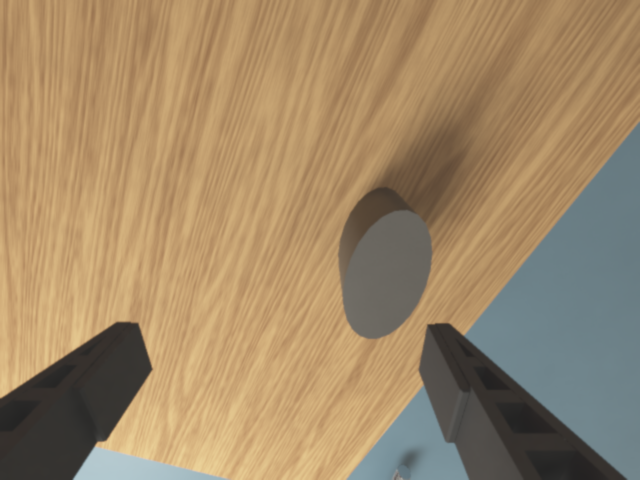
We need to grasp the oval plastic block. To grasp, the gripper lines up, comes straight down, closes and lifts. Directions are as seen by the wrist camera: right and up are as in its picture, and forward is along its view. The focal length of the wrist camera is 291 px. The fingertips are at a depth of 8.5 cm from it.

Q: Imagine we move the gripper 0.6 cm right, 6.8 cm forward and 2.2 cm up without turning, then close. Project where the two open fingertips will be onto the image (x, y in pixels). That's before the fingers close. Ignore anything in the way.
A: (235, 255) and (387, 256)

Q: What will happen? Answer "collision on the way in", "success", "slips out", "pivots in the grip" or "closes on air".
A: collision on the way in
